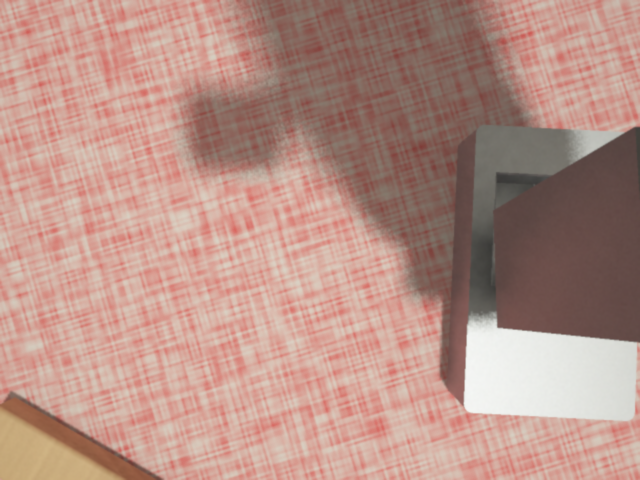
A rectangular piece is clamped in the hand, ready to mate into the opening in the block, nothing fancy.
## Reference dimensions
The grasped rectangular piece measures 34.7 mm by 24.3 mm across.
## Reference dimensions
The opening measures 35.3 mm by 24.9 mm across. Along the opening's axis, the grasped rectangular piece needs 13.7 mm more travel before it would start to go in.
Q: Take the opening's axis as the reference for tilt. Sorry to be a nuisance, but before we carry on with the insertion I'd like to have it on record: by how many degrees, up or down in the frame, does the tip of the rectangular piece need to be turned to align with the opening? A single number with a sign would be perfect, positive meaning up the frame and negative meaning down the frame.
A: +5°

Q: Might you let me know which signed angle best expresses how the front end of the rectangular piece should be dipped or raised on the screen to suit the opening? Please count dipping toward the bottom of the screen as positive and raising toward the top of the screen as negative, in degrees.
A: -5°

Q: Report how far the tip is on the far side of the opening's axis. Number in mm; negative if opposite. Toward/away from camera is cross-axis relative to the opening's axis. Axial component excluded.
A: -5.2

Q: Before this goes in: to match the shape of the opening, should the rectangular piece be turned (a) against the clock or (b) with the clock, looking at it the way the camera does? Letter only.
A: b

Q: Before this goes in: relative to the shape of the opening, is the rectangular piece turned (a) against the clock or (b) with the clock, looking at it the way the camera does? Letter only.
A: a
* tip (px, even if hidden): (535, 268)
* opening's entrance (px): (534, 230)
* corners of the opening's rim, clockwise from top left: (497, 173), (575, 177), (570, 288), (492, 284)
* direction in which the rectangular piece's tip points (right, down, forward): [0.01, 0.12, 0.99]
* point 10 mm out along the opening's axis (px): (545, 229)
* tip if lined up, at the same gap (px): (550, 228)
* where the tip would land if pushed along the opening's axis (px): (519, 268)
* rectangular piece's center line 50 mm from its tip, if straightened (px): (619, 272)
